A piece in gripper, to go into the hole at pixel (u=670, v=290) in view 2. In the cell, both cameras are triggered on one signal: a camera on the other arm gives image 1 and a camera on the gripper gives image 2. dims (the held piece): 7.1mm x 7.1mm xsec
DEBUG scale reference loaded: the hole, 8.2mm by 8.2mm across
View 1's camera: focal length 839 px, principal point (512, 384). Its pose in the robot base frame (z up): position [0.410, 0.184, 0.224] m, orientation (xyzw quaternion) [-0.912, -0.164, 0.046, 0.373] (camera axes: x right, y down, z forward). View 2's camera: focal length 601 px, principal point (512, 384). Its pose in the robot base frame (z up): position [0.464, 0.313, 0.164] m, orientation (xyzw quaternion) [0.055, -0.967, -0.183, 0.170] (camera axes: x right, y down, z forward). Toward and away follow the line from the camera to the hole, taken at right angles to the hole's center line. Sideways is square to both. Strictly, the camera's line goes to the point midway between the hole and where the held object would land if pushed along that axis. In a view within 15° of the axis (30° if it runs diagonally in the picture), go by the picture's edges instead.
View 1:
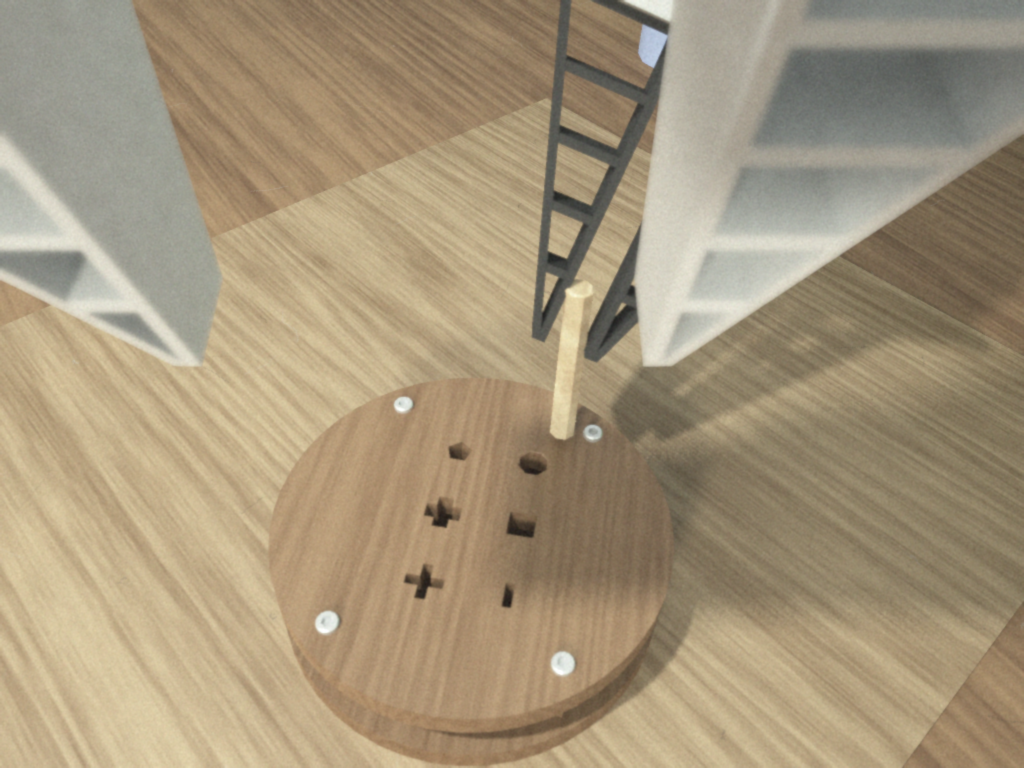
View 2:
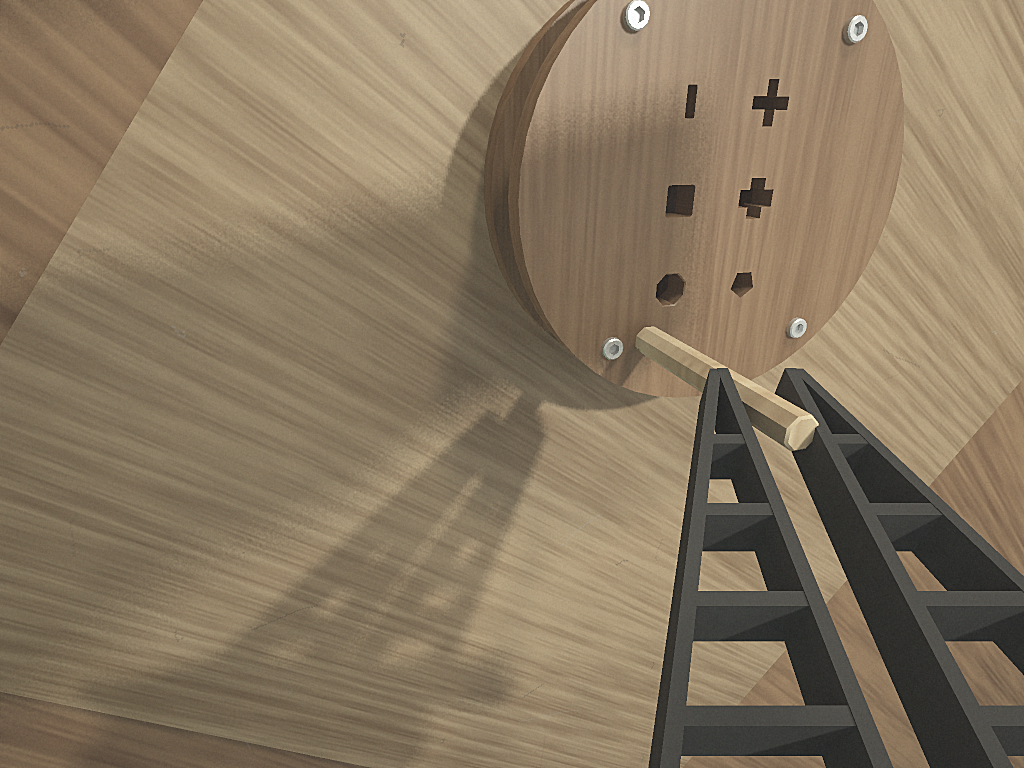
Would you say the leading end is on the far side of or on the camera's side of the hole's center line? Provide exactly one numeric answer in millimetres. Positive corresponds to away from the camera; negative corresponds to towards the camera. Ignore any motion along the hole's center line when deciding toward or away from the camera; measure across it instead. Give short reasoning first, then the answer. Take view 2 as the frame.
View 2: leading end at (646, 339), hole at (670, 290)
View 1: leading end at (562, 431), hole at (533, 462)
Let g be the gap along the axis, d the offset away from view 2's camera, and s the offset downward in view 2
s ≈ 14.1 mm
In view 2 it looks 0.1 mm out along the axis: 0.58 g + 0.81 d - 0.06 s = 0.1
In view 1 it looks 7.8 mm across the axis (right is positive): -0.84 d + 0.54 s = 7.8
Solving: g = 1.9 mm, d = -0.2 mm
Final answer: -0.2
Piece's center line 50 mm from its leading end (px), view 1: (577, 305)
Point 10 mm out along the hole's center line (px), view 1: (535, 440)
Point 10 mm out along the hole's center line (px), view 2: (692, 299)
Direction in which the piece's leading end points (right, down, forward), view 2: [-0.31, -0.37, 0.88]
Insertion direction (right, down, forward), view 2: [-0.31, -0.37, 0.88]
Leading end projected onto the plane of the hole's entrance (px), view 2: (643, 337)
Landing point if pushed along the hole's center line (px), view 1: (561, 435)
